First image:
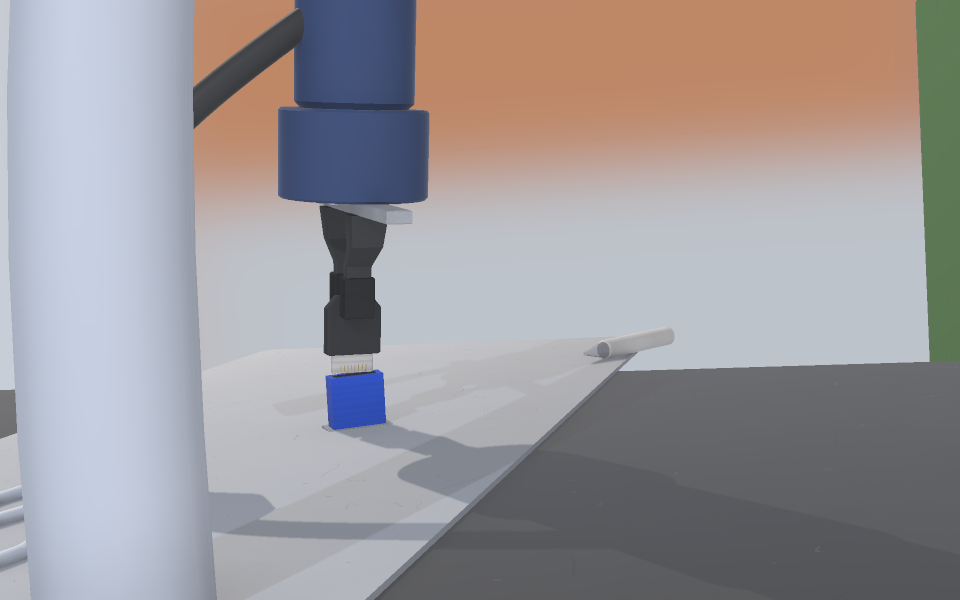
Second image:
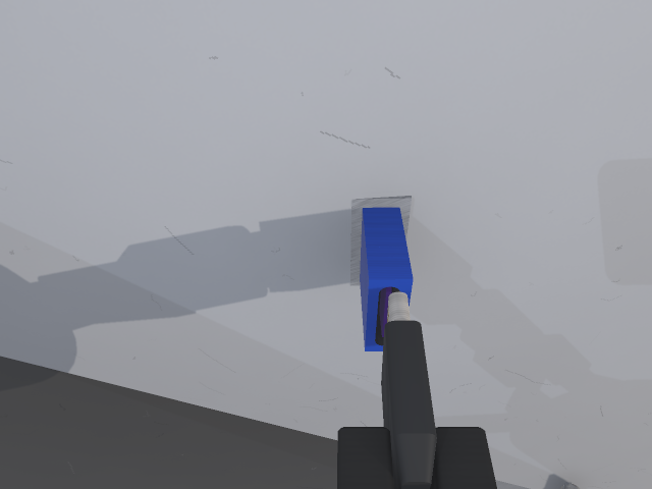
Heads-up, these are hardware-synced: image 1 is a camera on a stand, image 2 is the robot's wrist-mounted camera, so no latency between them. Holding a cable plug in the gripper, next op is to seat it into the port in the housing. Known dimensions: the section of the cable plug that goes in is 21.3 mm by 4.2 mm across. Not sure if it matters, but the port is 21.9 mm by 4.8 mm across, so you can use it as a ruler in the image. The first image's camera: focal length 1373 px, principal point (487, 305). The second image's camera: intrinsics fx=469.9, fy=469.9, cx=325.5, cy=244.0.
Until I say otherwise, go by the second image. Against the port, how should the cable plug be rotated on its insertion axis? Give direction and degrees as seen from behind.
Clockwise 2°

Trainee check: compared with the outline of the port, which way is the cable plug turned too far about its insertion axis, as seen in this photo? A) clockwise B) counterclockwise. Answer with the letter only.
B

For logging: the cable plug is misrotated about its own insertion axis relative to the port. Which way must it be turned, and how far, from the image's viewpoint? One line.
clockwise 2 degrees

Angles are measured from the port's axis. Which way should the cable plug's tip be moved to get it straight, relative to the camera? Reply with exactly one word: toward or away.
away

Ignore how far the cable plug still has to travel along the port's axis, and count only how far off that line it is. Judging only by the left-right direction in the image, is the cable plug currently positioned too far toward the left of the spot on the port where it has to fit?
No

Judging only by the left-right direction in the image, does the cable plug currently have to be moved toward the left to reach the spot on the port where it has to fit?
Yes

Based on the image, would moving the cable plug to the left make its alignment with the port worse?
No

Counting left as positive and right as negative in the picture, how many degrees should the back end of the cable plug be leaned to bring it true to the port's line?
-2°

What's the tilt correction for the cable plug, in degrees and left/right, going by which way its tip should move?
2° left

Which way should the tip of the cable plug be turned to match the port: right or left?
Left
